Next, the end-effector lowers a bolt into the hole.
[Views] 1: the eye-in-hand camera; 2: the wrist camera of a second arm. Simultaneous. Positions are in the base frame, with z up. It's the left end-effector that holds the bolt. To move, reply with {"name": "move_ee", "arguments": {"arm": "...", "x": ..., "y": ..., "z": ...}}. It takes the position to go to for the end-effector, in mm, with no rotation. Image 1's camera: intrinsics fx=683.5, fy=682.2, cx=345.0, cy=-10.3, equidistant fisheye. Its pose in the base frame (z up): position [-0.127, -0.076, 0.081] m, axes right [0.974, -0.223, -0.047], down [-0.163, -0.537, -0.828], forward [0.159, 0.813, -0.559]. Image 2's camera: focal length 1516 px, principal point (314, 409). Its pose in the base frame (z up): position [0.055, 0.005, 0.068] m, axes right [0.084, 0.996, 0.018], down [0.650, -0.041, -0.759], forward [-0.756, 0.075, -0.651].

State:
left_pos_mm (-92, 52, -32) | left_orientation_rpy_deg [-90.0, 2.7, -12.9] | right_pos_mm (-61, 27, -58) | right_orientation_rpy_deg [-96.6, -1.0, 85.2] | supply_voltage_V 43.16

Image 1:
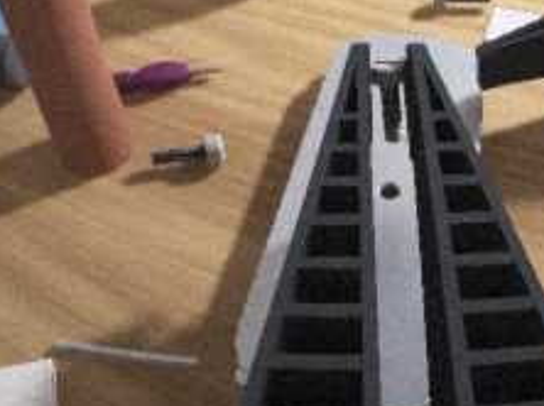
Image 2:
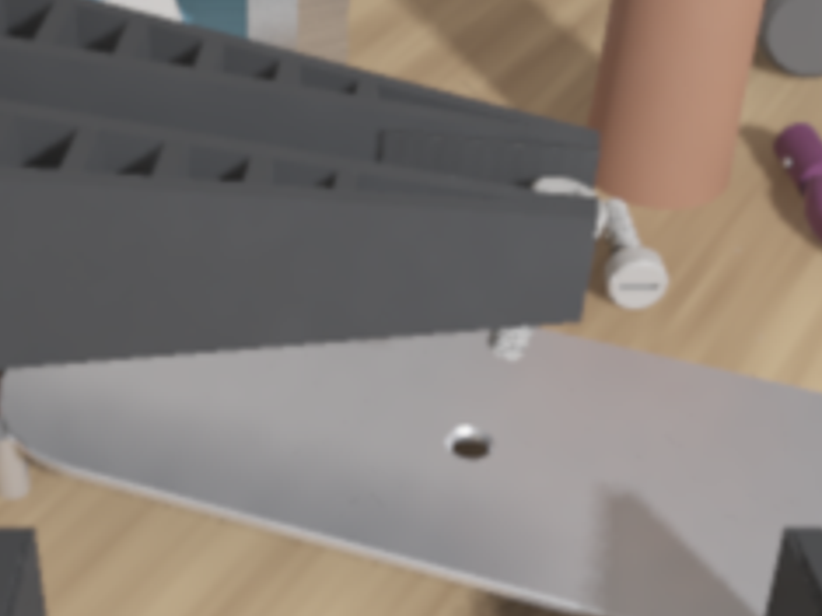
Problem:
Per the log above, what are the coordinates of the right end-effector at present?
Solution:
(-61, 27, -58)

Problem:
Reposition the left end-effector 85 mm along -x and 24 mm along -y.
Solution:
{"name": "move_ee", "arguments": {"arm": "left", "x": -177, "y": 28, "z": -32}}
